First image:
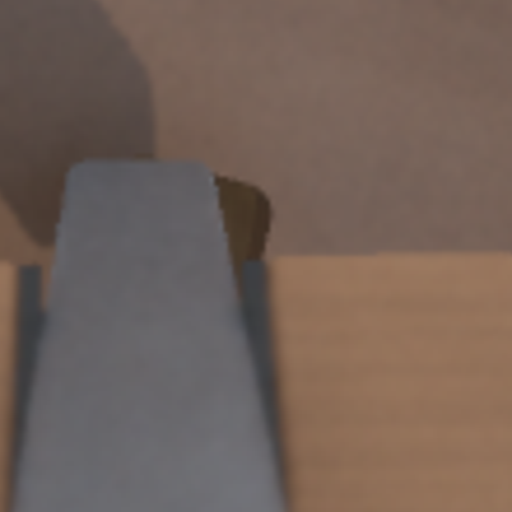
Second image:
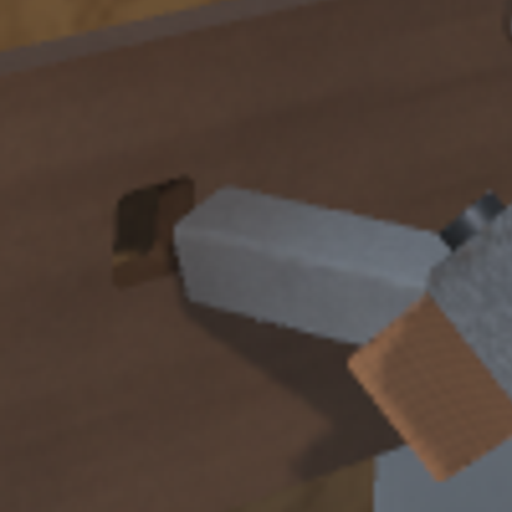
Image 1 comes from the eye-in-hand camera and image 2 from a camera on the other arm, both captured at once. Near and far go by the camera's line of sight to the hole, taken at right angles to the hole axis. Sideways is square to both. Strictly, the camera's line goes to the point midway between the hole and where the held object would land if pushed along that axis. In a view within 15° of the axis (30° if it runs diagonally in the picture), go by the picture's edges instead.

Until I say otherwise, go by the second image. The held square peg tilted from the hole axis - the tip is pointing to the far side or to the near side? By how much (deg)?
1° to the near side
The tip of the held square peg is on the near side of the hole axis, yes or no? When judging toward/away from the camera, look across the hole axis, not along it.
no
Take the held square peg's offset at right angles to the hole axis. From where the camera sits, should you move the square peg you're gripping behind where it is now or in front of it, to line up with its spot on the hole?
In front
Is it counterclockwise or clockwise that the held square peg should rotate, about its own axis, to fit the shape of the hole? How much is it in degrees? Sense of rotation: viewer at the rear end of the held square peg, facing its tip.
16° clockwise
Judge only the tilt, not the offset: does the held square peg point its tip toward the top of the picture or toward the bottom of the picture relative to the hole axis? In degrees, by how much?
9° down
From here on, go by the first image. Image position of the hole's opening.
(182, 254)
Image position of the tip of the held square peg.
(141, 238)
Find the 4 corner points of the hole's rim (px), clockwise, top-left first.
(124, 149), (277, 191), (240, 362), (84, 319)
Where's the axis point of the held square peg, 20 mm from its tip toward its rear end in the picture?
(143, 327)
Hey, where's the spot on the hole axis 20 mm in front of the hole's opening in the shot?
(249, 298)
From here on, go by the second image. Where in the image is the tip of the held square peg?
(206, 242)
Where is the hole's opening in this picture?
(153, 232)
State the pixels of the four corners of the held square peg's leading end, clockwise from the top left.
(171, 228), (224, 188), (241, 257), (189, 298)
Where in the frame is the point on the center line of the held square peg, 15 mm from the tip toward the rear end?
(346, 276)
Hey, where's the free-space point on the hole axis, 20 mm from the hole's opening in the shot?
(320, 313)
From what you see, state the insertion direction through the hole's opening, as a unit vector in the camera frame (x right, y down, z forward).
[-0.71, -0.19, 0.68]
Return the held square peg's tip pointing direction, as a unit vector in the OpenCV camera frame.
[-0.78, -0.06, 0.63]
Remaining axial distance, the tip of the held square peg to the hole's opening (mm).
3.4 mm
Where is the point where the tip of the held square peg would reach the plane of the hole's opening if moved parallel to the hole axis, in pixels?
(179, 229)
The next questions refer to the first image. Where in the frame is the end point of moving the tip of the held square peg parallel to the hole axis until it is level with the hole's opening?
(132, 232)
